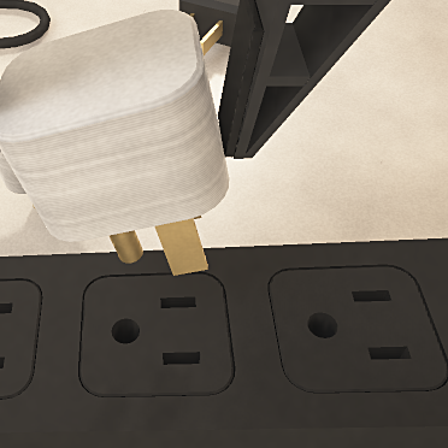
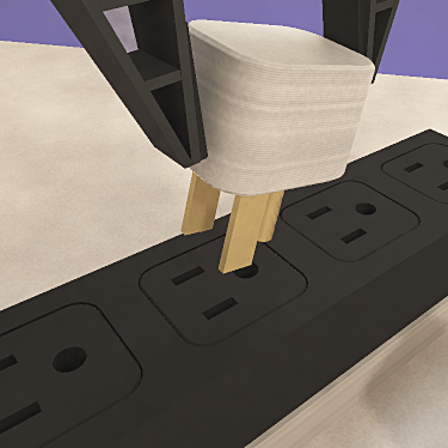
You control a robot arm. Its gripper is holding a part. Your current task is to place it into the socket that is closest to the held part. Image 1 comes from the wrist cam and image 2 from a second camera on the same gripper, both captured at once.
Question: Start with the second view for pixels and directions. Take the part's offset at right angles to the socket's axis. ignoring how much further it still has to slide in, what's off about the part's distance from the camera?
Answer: it's too close
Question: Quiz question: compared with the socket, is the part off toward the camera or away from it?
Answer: Toward it
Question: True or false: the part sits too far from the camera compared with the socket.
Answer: False
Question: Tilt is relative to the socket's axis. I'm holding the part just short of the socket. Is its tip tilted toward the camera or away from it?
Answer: Toward the camera.
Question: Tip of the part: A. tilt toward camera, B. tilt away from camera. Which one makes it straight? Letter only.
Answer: B
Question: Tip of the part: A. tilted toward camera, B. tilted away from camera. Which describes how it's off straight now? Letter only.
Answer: A
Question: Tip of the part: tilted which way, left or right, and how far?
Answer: 12° to the left
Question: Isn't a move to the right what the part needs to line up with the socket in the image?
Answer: No
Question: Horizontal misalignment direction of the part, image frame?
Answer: right
